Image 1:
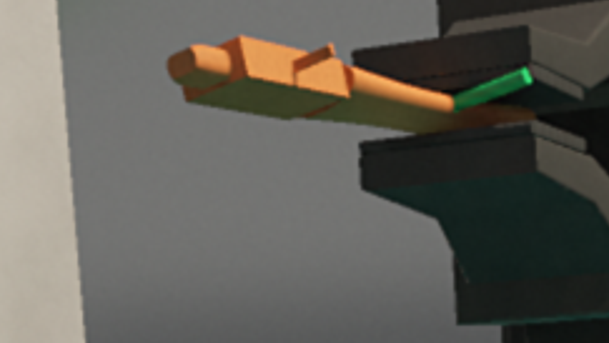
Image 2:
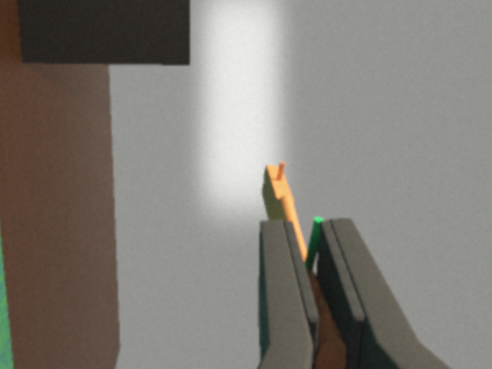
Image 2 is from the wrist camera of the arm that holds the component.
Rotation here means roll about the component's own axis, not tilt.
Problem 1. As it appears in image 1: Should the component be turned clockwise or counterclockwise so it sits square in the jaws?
clockwise
